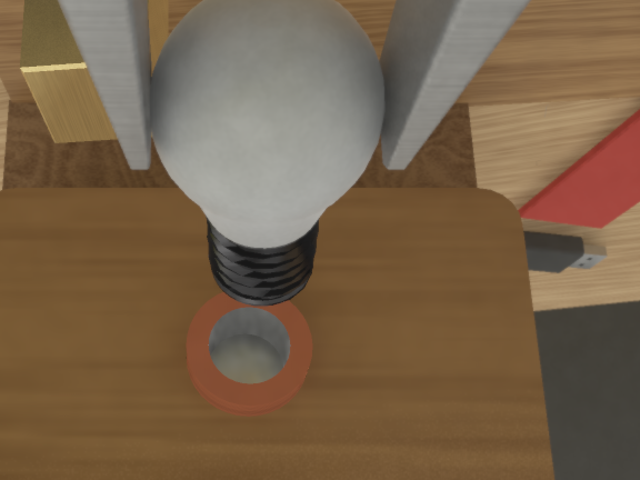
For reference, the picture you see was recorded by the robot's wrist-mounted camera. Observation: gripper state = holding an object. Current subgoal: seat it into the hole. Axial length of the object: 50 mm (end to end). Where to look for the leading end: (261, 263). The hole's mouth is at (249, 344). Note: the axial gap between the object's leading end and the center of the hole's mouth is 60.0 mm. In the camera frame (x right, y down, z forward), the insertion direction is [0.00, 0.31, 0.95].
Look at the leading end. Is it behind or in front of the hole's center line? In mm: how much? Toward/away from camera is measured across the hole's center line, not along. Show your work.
Leading end at (261, 263), hole at (249, 344)
Gap along the axis ≈ 60.0 mm
Pushed straight in, it lands at (242, 380)
Its miss has a component of 36.6 px toward the viewer
Scale that way ≈ 4.18 px/mm
Offset = 36.6 / 4.18 = 8.8 mm
So: In front, 8.8 mm

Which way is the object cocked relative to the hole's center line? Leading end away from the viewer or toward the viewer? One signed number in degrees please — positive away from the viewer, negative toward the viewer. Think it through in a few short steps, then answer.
If it were straight, the object would be seen about 26° from end-on
It's seen about 33° from end-on
Its tail end leans 33 - 26 = 7° away from the viewer, so its leading end points toward the viewer
So: -7

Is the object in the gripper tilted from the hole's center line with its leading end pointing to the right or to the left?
Right

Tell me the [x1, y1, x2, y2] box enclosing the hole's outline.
[209, 307, 290, 383]

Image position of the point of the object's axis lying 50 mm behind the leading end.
(268, 15)

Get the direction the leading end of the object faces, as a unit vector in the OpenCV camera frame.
[0.05, 0.43, 0.90]

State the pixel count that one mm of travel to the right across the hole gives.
4.4

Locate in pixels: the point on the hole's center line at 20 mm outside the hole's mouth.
(254, 310)

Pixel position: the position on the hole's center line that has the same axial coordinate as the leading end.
(270, 216)
